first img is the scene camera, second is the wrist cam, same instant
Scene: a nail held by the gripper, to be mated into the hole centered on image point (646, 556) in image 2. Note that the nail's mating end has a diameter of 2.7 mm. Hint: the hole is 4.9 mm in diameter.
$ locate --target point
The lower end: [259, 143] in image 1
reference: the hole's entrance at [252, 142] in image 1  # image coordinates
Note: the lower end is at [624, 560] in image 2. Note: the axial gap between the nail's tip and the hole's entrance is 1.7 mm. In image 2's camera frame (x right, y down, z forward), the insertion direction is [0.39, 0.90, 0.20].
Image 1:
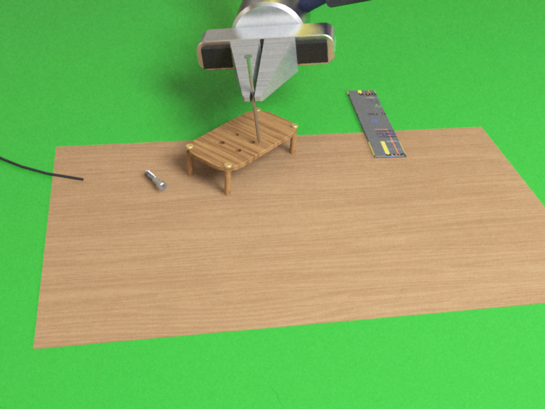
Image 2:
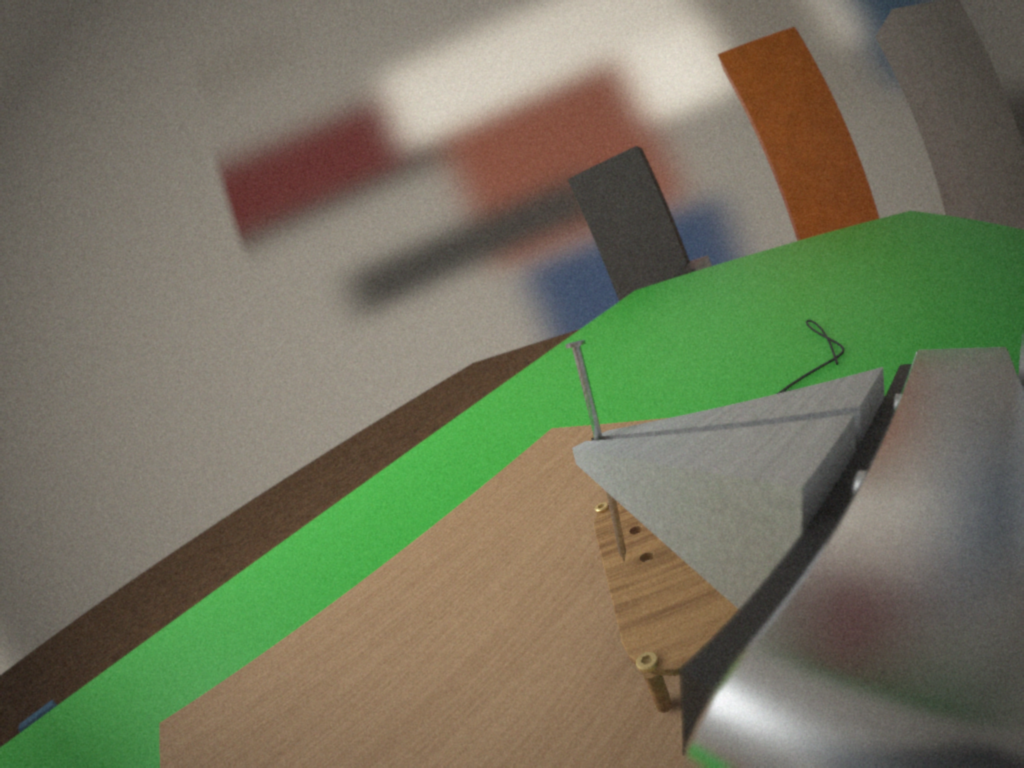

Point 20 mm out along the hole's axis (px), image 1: [252, 120]
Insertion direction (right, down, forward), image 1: [-0.05, 0.81, 0.58]
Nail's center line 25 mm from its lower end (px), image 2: [611, 498]
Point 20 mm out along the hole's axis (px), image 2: [631, 512]
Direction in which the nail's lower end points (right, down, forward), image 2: [0.26, 0.95, 0.14]
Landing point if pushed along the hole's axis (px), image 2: [625, 564]
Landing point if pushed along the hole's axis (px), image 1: [259, 145]
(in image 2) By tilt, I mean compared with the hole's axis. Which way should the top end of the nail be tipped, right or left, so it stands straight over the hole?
It should be tipped left.
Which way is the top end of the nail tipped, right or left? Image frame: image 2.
It's tipped right.
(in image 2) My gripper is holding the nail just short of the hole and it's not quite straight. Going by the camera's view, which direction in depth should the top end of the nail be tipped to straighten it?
Toward the camera
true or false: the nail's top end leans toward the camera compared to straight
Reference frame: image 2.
false
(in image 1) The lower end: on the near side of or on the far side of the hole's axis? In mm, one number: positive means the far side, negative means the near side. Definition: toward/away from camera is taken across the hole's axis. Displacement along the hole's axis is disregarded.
-5.1
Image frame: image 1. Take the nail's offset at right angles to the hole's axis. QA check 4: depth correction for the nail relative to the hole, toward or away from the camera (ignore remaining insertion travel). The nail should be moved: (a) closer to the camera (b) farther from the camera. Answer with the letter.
b
